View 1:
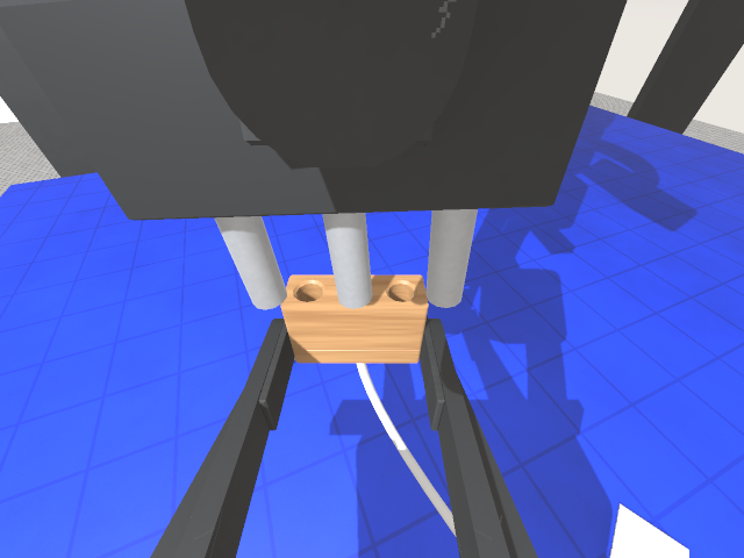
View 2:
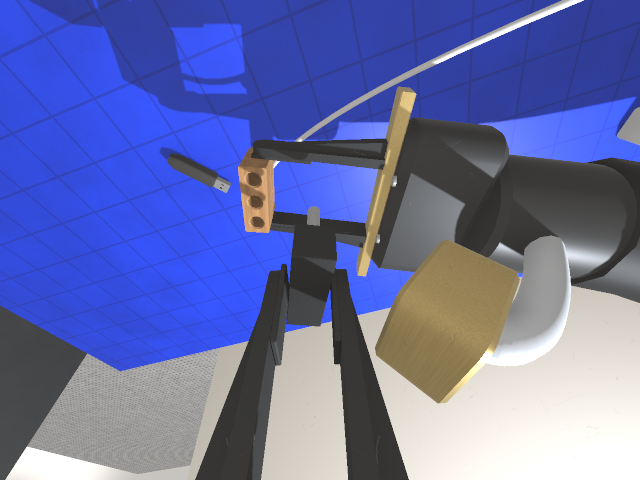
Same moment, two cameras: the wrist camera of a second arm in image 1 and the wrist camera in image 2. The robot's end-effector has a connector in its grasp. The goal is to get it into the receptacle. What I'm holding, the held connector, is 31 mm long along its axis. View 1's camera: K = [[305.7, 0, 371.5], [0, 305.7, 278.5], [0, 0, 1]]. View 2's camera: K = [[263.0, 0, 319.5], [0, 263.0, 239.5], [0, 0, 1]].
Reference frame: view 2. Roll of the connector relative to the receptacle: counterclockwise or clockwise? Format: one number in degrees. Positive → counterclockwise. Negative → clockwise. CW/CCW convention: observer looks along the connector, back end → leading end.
-3
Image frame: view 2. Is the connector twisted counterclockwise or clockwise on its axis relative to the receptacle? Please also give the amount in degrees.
Clockwise, 3°
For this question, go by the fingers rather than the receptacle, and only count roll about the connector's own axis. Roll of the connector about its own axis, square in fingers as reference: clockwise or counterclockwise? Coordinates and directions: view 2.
Clockwise
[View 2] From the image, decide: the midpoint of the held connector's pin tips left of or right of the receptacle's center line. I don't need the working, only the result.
Right
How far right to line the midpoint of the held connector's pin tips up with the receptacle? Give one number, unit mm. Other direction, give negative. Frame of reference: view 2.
-27.1
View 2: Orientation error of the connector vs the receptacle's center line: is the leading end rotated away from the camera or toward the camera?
Toward
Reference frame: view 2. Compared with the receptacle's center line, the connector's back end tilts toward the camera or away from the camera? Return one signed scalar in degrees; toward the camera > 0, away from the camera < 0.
-4
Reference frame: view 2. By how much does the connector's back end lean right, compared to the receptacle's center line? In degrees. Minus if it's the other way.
0
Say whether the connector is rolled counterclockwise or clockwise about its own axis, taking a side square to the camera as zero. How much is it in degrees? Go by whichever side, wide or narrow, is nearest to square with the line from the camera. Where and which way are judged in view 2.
Clockwise, 4°
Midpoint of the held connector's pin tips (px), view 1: (355, 296)
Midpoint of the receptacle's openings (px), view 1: (355, 290)
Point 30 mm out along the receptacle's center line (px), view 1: (349, 179)
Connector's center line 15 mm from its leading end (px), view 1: (341, 194)
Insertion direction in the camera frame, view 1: [0.00, 0.75, 0.66]
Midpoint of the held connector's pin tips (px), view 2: (310, 234)
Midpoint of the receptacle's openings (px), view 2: (254, 202)
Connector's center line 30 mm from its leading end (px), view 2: (308, 294)
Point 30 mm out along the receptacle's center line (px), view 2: (240, 241)
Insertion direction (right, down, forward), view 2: [-0.01, -0.63, 0.78]
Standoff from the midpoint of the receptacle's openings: 25.2 mm
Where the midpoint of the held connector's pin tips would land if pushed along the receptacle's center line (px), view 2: (311, 203)
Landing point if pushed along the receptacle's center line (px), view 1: (359, 390)
